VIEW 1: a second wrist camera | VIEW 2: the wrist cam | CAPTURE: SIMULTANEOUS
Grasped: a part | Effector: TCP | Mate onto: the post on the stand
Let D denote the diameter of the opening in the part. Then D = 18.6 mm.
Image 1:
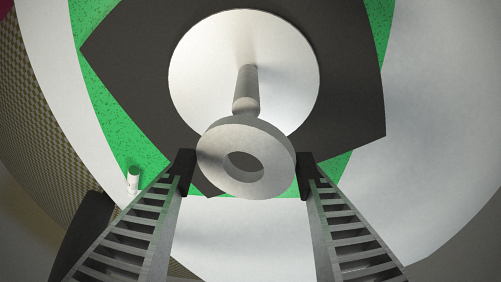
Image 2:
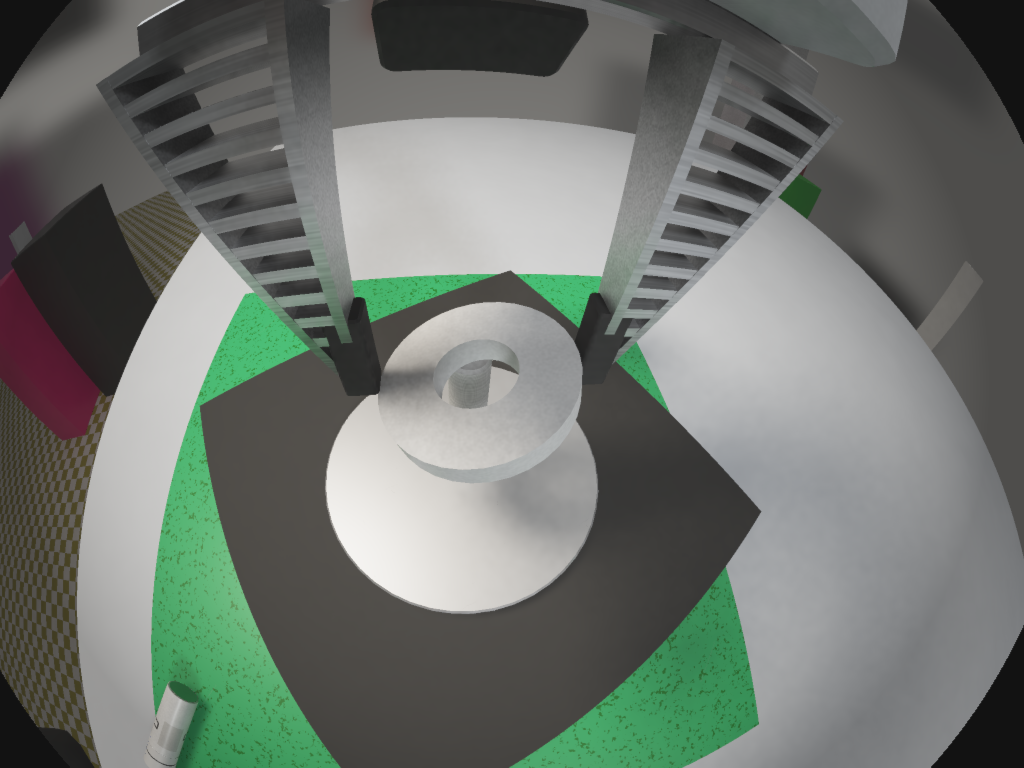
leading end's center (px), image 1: [247, 157]
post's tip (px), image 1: [245, 111]
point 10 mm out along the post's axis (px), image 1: [245, 123]
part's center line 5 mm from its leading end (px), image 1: [244, 165]
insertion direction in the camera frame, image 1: [0.01, -0.62, 0.78]
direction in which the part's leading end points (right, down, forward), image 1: [0.24, -0.59, 0.77]
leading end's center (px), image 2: [481, 390]
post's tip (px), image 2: [469, 355]
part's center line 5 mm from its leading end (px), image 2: [477, 377]
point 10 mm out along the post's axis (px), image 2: [470, 329]
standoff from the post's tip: 8.9 mm
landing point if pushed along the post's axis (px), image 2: [480, 412]
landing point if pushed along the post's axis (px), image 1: [247, 145]
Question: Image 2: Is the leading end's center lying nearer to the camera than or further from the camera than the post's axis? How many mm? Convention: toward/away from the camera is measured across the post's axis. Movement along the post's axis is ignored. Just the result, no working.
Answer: 18.7 mm nearer
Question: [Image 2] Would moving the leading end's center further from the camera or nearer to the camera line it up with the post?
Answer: further
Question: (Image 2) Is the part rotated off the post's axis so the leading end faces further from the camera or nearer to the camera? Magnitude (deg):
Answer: 1.0 degrees further
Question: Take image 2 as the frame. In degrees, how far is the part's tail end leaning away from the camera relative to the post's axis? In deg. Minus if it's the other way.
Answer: -1.0
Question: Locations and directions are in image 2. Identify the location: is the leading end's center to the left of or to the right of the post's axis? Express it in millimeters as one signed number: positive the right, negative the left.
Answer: +3.5
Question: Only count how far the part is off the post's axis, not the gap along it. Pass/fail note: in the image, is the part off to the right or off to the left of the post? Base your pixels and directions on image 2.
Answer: Off to the right
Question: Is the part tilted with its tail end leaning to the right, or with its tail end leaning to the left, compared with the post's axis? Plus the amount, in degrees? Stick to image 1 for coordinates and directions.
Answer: 13.6 degrees left
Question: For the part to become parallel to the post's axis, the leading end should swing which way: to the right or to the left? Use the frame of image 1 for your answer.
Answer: left
